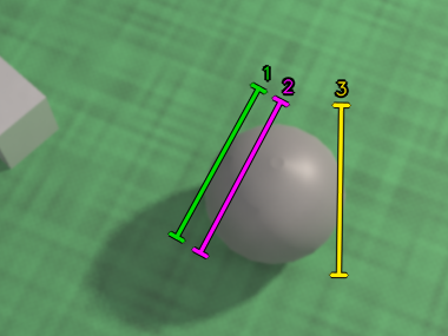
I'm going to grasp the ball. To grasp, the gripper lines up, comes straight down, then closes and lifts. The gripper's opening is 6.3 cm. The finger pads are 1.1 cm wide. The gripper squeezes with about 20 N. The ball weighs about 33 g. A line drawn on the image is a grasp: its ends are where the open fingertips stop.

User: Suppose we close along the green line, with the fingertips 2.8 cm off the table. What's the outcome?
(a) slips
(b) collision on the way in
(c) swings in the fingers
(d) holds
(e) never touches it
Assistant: a
